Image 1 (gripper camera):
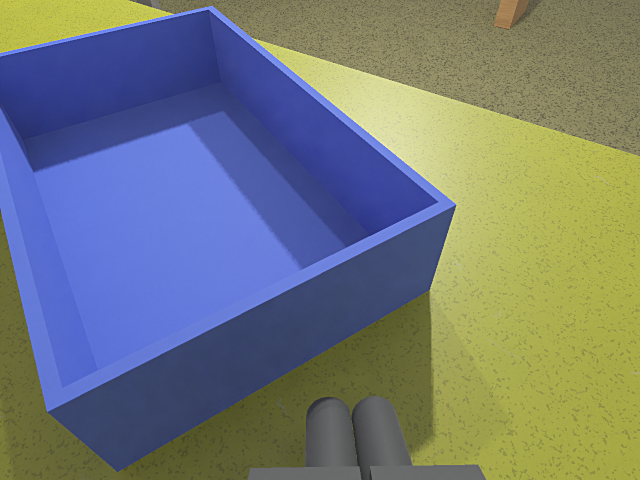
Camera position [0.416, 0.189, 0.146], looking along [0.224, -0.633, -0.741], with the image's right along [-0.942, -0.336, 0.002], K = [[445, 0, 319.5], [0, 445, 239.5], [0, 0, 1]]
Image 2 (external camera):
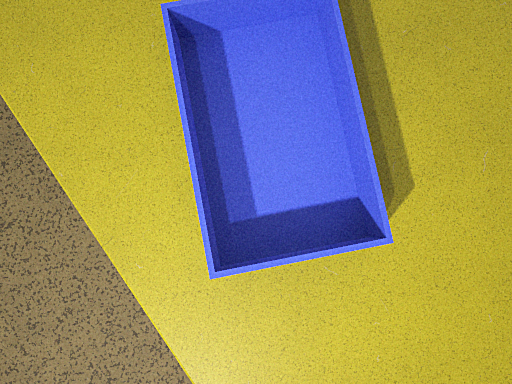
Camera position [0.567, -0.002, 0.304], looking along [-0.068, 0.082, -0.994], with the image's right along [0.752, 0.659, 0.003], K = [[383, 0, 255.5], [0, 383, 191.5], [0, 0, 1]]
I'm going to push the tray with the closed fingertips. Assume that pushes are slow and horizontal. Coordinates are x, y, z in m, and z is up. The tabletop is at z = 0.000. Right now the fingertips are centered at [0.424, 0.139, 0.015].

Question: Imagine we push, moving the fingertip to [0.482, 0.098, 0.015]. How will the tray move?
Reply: It slides along with almost no turn.
